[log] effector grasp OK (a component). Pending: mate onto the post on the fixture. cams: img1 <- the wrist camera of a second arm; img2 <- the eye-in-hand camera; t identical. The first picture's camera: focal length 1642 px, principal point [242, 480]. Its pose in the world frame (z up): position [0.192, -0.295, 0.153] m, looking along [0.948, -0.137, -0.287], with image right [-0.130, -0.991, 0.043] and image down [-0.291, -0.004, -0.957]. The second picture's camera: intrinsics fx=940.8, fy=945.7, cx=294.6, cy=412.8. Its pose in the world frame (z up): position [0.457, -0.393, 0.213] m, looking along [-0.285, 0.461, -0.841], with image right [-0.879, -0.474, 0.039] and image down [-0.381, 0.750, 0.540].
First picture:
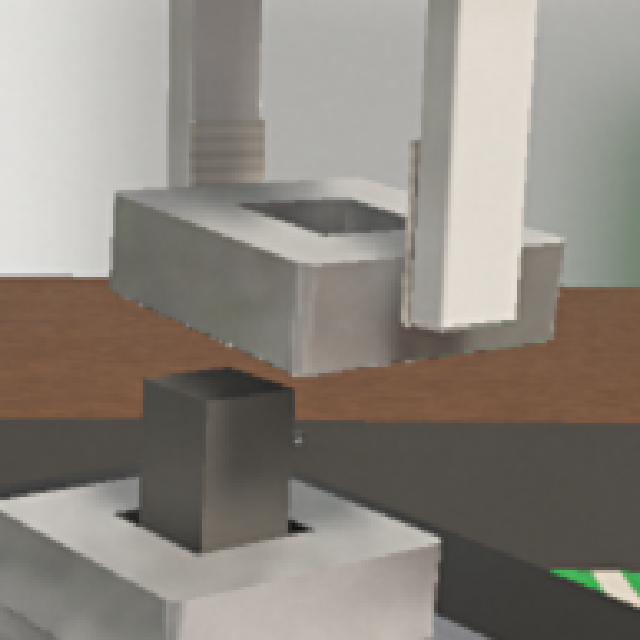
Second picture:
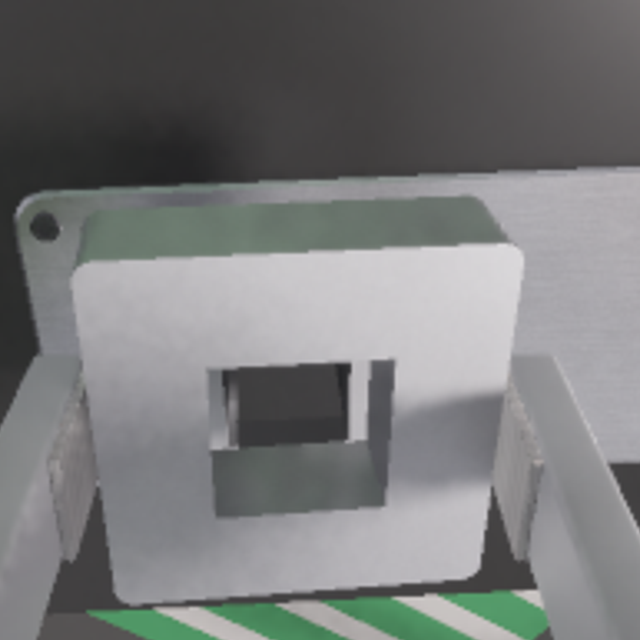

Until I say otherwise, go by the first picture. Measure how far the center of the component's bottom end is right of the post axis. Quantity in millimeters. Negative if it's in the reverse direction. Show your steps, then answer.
Leading end at [326, 314], post at [218, 383]
Gap along the axis ≈ 8.1 mm
Pushed straight on, it lands at [323, 369]
Its miss has a component of 103.9 px right
Scale that way ≈ 6.95 px/mm
Offset = 103.9 / 6.95 = 14.9 mm
Answer: 14.9
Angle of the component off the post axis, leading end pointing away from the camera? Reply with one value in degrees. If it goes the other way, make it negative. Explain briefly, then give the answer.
If it were straight, the component would be seen about 79° from end-on
It's seen about 76° from end-on
Its back end leans 79 - 76 = 3° towards the camera, so its leading end points away from the camera
Answer: 3
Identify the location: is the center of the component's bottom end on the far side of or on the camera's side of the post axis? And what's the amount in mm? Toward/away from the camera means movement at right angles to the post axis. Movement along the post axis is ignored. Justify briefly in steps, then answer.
The first picture: leading end at [326, 314], post at [218, 383]
The second picture: leading end at [288, 378], post at [291, 462]
Let g be the gap along the axis, d the offset away from the first picture's camera, and s the offset to the right in the first picture
s ≈ 14.9 mm
In the first picture it looks 10.6 mm out along the axis: 0.97 g + 0.23 d - 0.01 s = 10.6
In the second picture it looks 0.3 mm across the axis (right is positive): -0.76 d + 0.65 s = 0.3
Solving: g = 8.2 mm, d = 12.3 mm
Answer: 12.3 mm to the far side
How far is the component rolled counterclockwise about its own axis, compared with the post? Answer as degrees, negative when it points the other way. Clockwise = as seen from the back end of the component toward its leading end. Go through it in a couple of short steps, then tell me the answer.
Across its leading end, its midline runs from [192, 329] to [447, 300]
Matched to the post, that would run from [195, 331] to [444, 299]
So it's rolled about 2° clockwise
Answer: -2
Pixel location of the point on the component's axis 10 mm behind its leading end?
[333, 246]
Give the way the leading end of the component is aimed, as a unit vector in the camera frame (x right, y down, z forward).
[-0.08, 0.93, 0.35]
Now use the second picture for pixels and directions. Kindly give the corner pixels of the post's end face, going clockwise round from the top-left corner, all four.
[236, 421], [343, 416], [343, 501], [242, 506]
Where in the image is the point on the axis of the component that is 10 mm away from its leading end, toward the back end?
[297, 421]
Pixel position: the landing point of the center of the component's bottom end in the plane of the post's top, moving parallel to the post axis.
[286, 347]
